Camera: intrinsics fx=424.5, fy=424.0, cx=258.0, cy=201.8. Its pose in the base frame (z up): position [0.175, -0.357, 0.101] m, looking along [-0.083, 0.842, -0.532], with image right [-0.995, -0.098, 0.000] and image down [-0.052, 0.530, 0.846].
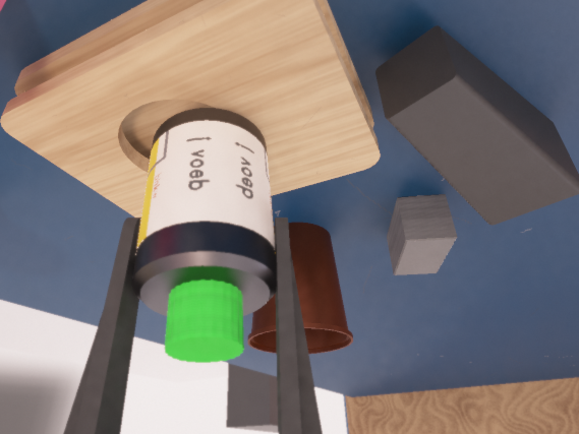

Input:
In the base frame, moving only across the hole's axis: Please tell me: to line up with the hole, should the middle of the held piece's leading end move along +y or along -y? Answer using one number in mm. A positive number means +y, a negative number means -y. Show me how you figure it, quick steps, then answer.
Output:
Move right ≈ -7.4 mm, along [-1.00, 0.09, 0.00]
Move to the far side ≈ 5.0 mm, along [0.09, 1.00, 0.00]
y: -7.4 × 0.09 + 5.0 × 1.0 = 4.3 mm
So: 4.3

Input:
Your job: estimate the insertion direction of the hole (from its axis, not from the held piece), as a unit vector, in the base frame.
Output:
[0.00, 0.00, -1.00]

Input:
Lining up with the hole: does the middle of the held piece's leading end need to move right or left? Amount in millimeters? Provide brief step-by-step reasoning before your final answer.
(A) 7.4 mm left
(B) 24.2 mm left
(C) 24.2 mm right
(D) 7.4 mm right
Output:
Leading end at [210, 147], hole at [184, 146]
Gap along the axis ≈ 3.1 mm
Pushed straight in, it lands at [210, 138]
Its miss has a component of 25.0 px right
Scale that way ≈ 3.39 px/mm
Offset = 25.0 / 3.39 = 7.4 mm
So: A

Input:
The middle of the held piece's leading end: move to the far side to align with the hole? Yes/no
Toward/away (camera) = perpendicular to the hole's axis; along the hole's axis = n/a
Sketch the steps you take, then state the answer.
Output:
Leading end at [210, 147], hole at [184, 146]
Gap along the axis ≈ 3.1 mm
Pushed straight in, it lands at [210, 138]
Its miss has a component of 10.8 px to the near side
Scale that way ≈ 2.15 px/mm
Offset = 10.8 / 2.15 = 5.0 mm
So: yes

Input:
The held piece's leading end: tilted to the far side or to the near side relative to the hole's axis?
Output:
far side

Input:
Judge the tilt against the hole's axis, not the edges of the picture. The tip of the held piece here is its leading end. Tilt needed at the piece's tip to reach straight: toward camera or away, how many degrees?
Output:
Toward, 6°

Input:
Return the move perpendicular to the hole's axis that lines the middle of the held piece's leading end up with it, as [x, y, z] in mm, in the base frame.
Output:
[7.8, 4.4, 0.0]

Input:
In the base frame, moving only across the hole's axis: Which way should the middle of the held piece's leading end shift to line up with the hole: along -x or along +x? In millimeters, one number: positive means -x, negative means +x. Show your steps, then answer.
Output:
Move right ≈ -7.4 mm, along [-1.00, 0.09, 0.00]
Move to the far side ≈ 5.0 mm, along [0.09, 1.00, 0.00]
x: -7.4 × -1.0 + 5.0 × 0.09 = 7.8 mm
So: -7.8

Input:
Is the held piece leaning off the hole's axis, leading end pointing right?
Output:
no
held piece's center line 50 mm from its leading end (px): [205, 309]
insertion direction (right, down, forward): [0.00, -0.85, 0.53]
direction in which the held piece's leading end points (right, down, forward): [-0.05, -0.79, 0.61]
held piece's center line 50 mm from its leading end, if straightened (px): [196, 317]
